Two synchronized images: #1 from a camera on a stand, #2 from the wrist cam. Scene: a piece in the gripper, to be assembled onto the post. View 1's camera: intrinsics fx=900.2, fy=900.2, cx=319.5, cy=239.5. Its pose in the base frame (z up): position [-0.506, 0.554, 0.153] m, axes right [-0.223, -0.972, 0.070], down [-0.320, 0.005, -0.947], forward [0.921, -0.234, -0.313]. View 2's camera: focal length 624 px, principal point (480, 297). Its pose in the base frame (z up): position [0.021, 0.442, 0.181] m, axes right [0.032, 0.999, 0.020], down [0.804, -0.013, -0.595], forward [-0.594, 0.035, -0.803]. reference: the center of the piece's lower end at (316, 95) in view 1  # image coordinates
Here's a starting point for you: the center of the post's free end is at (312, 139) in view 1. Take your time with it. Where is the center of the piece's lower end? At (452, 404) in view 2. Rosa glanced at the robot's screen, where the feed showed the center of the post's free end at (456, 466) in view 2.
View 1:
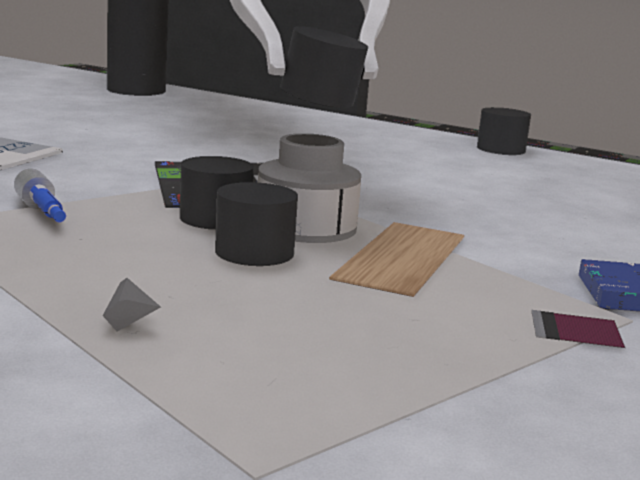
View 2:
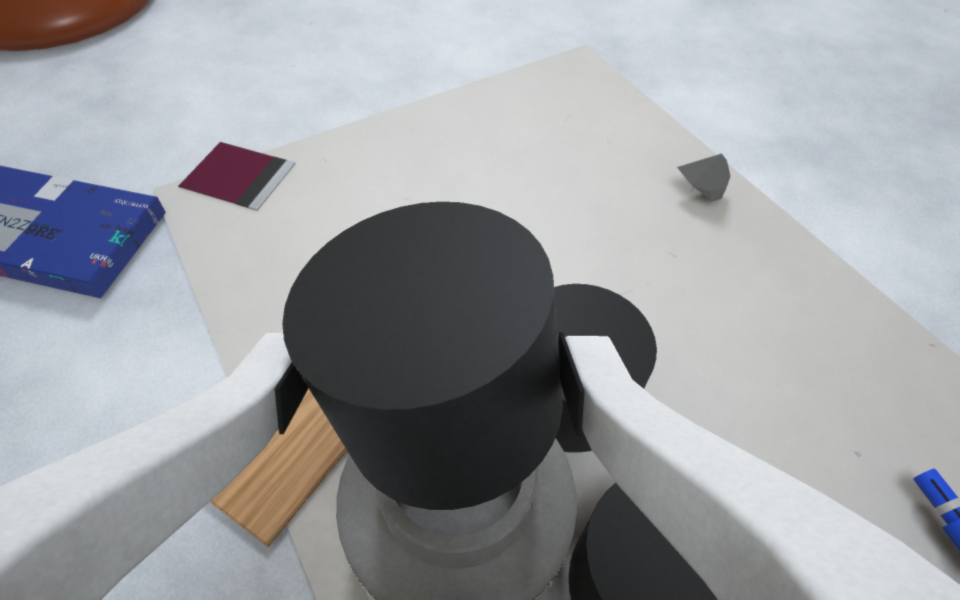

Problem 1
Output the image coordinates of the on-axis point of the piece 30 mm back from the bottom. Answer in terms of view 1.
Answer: (330, 41)
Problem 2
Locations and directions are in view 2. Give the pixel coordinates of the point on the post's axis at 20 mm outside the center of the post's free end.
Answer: (455, 426)
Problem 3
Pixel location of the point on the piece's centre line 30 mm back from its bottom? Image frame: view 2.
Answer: (419, 299)
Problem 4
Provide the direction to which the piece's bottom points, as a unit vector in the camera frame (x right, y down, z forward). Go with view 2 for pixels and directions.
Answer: [0.14, 0.66, 0.74]
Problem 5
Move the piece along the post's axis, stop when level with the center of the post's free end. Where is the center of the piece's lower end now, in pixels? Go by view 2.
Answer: (454, 456)
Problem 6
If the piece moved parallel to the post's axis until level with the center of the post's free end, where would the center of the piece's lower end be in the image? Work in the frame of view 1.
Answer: (313, 140)
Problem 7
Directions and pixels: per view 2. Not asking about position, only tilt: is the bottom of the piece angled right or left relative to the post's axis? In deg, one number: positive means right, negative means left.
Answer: 8.7
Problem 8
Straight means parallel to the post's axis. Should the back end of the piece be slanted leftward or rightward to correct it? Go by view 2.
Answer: It should be slanted rightward.
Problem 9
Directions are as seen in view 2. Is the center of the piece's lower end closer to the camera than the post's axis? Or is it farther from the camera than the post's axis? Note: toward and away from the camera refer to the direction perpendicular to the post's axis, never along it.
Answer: Farther
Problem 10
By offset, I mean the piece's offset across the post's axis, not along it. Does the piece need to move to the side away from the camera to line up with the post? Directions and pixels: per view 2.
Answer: No
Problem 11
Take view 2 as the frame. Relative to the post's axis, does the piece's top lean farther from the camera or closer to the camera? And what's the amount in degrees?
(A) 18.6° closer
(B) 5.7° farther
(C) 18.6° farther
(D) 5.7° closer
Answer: B
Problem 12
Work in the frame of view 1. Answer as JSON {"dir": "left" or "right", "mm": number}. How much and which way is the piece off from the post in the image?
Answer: {"dir": "right", "mm": 1}
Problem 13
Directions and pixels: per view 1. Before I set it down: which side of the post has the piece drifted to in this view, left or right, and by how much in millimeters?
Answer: Right, 1 millimeter
